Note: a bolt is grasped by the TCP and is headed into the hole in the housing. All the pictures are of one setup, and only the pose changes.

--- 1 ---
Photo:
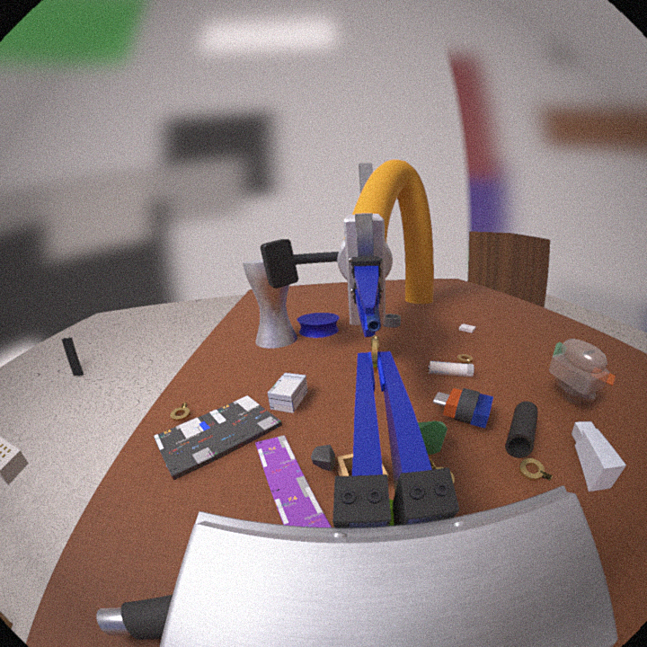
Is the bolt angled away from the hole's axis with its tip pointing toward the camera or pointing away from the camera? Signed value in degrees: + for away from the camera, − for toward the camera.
-4
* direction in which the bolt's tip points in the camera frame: [0.16, -0.55, 0.82]

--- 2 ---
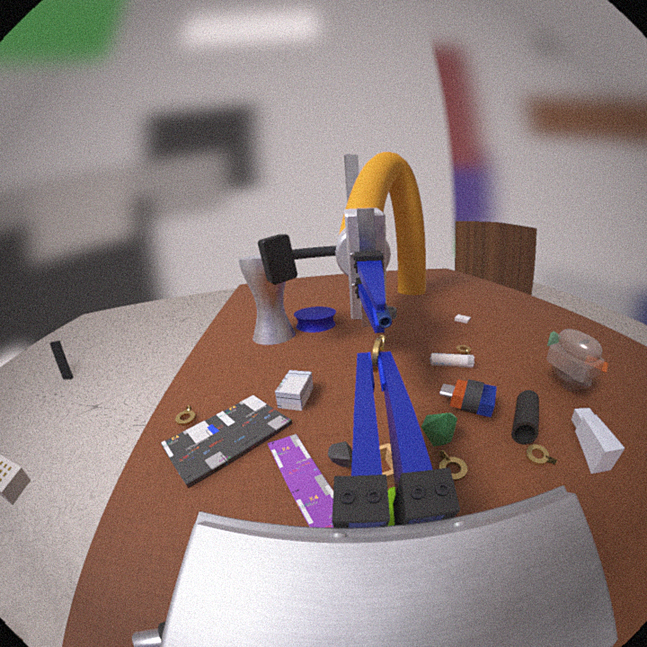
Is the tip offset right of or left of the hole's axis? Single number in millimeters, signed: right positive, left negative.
-4.3
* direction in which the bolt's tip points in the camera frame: [0.34, -0.55, 0.77]

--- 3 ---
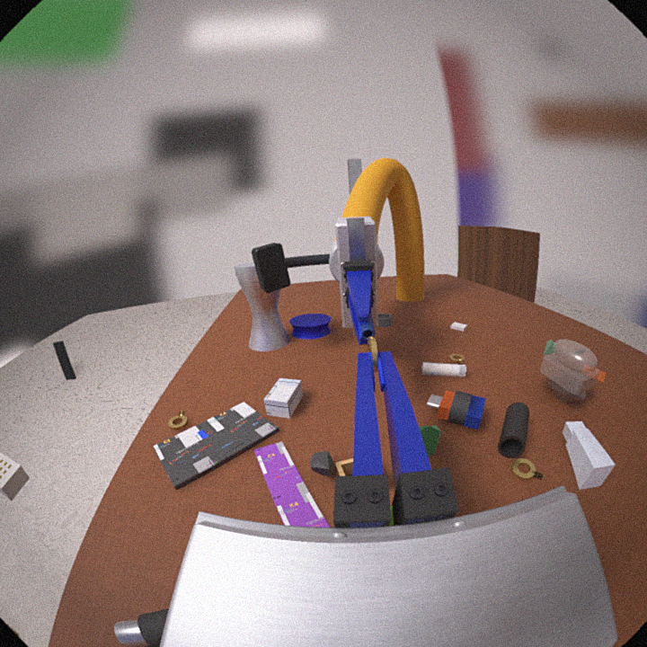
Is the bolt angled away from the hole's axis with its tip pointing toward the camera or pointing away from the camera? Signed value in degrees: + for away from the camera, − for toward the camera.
-1
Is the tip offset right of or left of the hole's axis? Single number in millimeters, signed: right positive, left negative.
1.5
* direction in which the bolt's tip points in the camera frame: [0.06, -0.51, 0.86]
